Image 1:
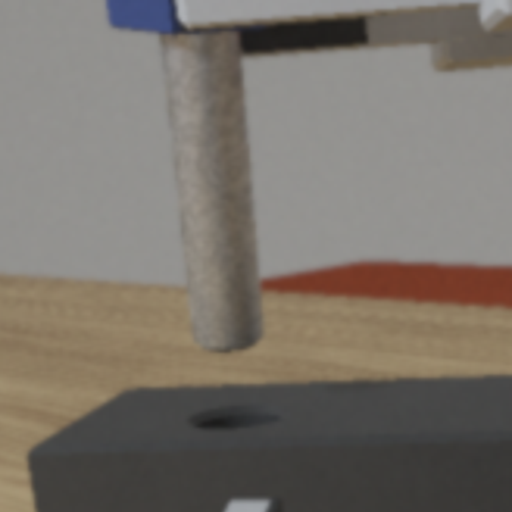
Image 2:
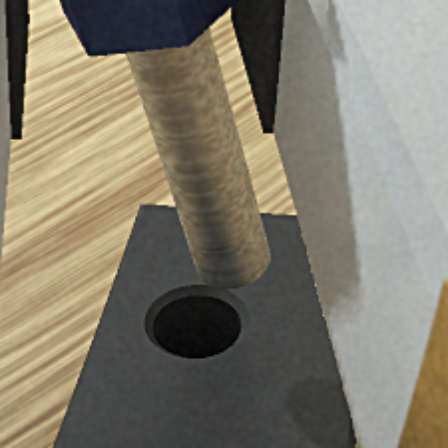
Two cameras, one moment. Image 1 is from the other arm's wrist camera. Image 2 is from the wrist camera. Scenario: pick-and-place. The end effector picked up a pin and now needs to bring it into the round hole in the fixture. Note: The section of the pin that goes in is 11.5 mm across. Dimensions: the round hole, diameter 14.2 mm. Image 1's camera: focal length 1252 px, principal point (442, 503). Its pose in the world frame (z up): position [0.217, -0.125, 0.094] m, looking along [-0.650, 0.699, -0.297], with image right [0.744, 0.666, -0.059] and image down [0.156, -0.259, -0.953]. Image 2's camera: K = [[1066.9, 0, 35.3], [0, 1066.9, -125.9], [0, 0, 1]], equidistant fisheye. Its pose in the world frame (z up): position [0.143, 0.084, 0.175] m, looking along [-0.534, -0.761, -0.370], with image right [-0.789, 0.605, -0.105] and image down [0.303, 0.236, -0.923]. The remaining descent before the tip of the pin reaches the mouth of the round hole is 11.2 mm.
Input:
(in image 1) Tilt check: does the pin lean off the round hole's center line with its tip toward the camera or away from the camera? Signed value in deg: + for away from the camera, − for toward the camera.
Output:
+12
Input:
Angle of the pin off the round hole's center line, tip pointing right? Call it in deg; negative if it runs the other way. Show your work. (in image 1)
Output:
Tip at (229, 341)
30 mm back along its center line: (211, 153)
If it were straight, that would be at (208, 149)
The difference has a component of 2.6 px right
At about 6.63 px/mm, that's 2.6 / 6.63 = 0.4 mm
Its back end leans asin(0.4 / 30) = 1° that way, so its tip points left
Final answer: -1
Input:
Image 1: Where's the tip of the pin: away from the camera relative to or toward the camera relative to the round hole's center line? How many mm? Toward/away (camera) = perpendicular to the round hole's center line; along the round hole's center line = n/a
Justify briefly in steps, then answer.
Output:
Image 1: tip at (229, 341), round hole at (238, 416)
Image 2: tip at (234, 265), round hole at (196, 320)
Let g be the gap along the axis, d the offset away from image 1's camera, and s the offset to the right in image 1
s ≈ -0.1 mm
In image 1 it looks 12.2 mm out along the axis: 0.98 g + 0.22 d = 12.2
In image 2 it looks 5.9 mm across the axis (right is positive): 1.0 d + 0.09 s = 5.9
Solving: g = 11.1 mm, d = 5.9 mm
Final answer: 5.9 mm away
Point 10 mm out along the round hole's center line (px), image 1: (231, 354)
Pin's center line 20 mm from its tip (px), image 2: (206, 170)
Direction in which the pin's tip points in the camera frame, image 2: [0.30, 0.88, 0.36]
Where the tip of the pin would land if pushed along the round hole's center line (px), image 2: (234, 316)
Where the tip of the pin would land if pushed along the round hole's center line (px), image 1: (237, 408)
